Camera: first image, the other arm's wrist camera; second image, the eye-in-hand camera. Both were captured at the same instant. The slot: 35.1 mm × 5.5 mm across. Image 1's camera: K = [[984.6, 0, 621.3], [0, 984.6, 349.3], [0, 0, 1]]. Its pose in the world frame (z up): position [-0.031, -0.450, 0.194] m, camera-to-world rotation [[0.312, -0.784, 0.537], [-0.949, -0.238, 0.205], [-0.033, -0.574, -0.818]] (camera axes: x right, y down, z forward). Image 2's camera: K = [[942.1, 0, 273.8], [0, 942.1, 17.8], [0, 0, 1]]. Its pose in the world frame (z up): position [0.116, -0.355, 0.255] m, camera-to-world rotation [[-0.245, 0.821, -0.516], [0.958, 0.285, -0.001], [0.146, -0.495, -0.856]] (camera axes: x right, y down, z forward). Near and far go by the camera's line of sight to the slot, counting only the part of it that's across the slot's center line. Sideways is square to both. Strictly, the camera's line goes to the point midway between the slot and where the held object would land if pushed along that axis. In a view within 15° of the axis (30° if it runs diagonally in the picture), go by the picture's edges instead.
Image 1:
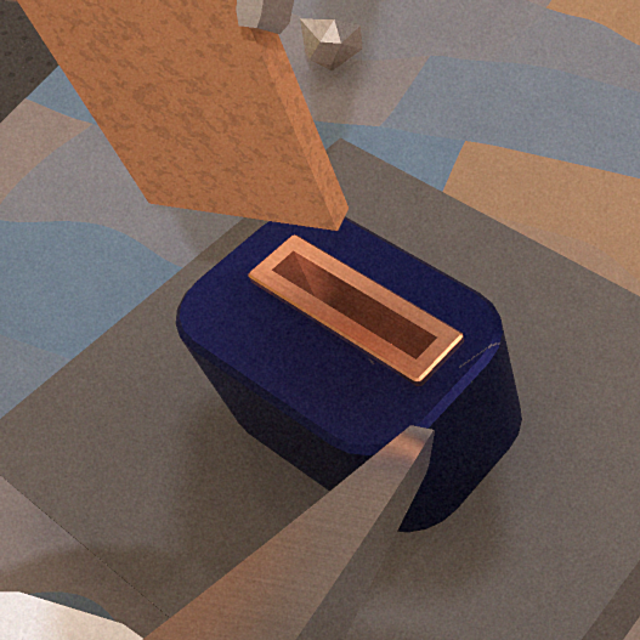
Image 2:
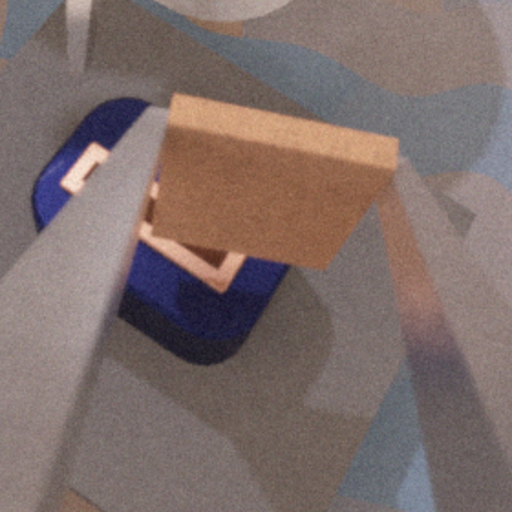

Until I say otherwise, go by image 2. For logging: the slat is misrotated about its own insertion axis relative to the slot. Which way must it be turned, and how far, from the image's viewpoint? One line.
clockwise 23 degrees
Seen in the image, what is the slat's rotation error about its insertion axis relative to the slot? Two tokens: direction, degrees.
anticlockwise 23
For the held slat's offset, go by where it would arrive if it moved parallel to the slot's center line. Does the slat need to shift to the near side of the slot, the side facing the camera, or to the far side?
far
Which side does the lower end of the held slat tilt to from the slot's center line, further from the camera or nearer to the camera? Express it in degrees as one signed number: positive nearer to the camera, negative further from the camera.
1
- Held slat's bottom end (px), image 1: (248, 206)
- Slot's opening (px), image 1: (352, 302)
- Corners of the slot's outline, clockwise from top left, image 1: (271, 270), (293, 250), (437, 337), (416, 359)
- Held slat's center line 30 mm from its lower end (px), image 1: (173, 65)
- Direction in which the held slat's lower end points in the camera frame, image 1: [0.05, 0.56, 0.83]
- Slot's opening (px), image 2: (155, 214)
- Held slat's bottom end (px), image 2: (239, 241)
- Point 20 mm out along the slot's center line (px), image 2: (159, 181)
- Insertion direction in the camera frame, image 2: [-0.15, 0.50, 0.86]
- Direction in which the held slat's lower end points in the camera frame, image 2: [-0.16, 0.51, 0.85]
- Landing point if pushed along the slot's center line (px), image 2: (232, 260)
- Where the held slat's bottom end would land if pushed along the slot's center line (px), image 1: (274, 259)
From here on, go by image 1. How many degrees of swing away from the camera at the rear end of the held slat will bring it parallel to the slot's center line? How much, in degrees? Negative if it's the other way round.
1
